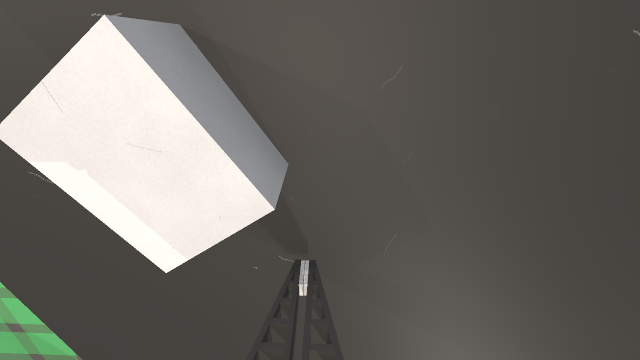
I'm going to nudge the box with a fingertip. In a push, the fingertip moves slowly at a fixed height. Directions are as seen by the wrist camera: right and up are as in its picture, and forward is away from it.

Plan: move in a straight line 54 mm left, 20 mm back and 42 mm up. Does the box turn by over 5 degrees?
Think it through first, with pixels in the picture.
The push goes from (305, 265) to (185, 188).
In the picture, it goes mostly left.
The center of mass is at (172, 151). Projected to the push's height, it's at (190, 139).
The push's line passes below the center of mass.
Pushing left, below the center of mass, turns it clockwise.
Answer: Yes
